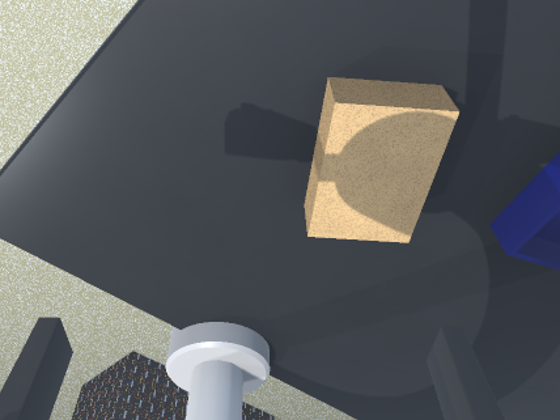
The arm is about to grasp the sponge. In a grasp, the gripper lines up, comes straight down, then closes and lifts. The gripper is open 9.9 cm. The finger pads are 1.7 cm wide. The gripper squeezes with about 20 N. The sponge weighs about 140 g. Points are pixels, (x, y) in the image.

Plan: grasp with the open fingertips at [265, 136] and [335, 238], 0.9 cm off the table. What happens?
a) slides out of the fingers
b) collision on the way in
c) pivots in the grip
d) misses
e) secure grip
a
